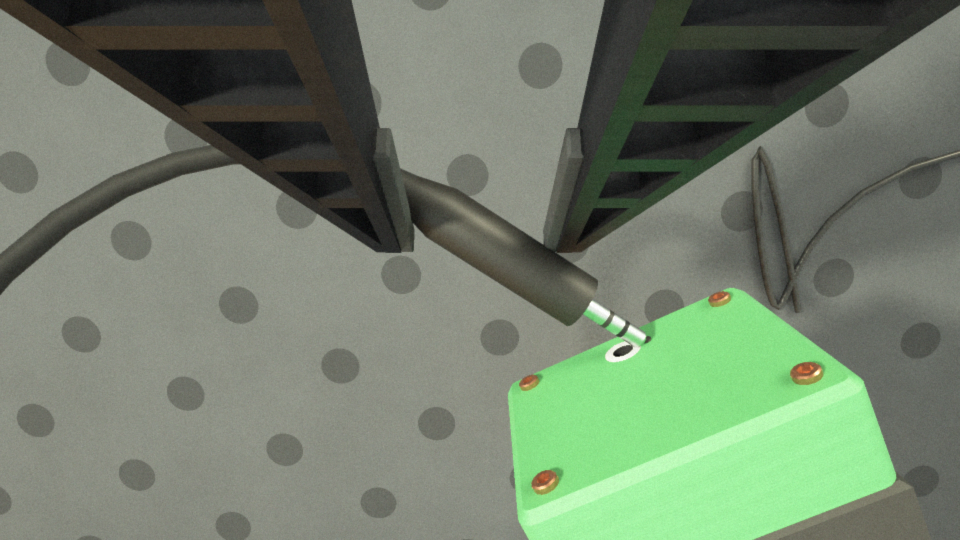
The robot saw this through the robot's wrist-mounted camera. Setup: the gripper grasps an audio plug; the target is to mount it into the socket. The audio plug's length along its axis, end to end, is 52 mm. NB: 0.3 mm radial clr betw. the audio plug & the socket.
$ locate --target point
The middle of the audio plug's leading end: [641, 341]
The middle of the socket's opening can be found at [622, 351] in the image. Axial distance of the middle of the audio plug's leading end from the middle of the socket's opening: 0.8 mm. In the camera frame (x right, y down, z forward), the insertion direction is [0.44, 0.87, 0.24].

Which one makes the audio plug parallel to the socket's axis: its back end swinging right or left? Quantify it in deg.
31° right

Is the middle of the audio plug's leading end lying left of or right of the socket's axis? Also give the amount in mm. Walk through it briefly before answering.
Tip at [641, 341], socket at [622, 351]
Gap along the axis ≈ 0.8 mm
Pushed straight in, it lands at [643, 344]
Its miss has a component of 21.4 px right
Scale that way ≈ 5.32 px/mm
Offset = 21.4 / 5.32 = 4.0 mm
Final answer: 4.0 mm right

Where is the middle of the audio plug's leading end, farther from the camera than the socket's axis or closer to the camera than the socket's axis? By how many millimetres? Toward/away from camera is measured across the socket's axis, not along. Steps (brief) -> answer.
Tip at [641, 341], socket at [622, 351]
Gap along the axis ≈ 0.8 mm
Pushed straight in, it lands at [643, 344]
Its miss has a component of 1.8 px closer to the camera
Scale that way ≈ 2.38 px/mm
Offset = 1.8 / 2.38 = 0.8 mm
Final answer: 0.8 mm closer
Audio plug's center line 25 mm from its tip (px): [532, 271]
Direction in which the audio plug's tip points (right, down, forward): [0.84, 0.53, 0.12]
